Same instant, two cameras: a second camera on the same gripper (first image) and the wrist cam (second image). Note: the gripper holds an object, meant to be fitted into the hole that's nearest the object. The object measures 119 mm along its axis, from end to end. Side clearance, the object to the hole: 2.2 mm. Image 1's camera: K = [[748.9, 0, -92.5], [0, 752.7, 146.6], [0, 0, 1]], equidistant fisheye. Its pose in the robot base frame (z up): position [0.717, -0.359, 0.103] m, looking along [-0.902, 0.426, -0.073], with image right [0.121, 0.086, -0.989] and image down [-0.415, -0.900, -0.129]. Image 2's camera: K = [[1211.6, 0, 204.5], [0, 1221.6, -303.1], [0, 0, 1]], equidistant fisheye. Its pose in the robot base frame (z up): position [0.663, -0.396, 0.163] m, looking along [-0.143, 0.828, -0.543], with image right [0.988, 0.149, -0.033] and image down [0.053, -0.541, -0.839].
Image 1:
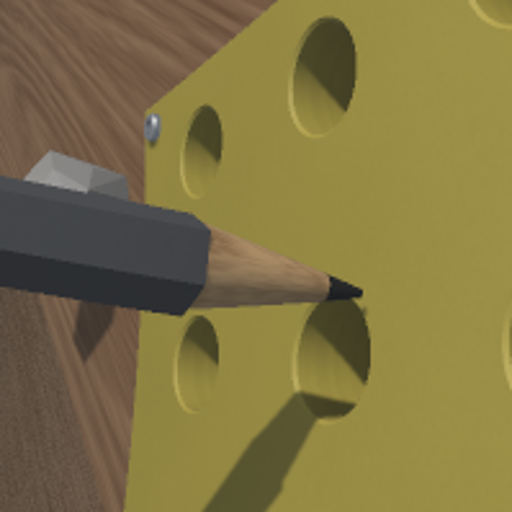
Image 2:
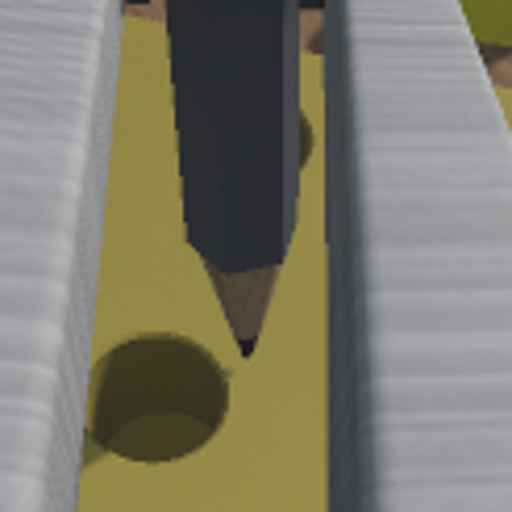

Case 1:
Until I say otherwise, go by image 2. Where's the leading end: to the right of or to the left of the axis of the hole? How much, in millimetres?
right, 10 mm
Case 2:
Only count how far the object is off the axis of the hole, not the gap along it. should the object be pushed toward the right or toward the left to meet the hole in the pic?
toward the left
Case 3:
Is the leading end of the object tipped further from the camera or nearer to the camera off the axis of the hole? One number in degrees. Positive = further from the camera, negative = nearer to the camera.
-5
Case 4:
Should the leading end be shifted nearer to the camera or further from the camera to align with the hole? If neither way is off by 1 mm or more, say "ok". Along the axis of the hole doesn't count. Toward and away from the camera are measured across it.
nearer
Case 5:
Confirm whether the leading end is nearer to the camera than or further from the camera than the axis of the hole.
further
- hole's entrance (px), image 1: (328, 358)
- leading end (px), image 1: (360, 293)
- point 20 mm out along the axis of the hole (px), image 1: (179, 353)
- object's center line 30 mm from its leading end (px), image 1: (104, 249)
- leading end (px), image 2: (247, 354)
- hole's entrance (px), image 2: (152, 396)
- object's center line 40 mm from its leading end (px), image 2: (237, 85)
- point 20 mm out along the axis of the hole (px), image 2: (136, 304)
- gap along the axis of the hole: 2 mm
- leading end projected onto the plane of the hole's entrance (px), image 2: (247, 362)
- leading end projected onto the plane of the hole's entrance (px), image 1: (373, 294)
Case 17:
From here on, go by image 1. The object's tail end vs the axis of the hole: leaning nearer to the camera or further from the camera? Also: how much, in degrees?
further, 2°
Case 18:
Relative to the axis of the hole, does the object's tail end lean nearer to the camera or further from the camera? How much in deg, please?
further, 2°
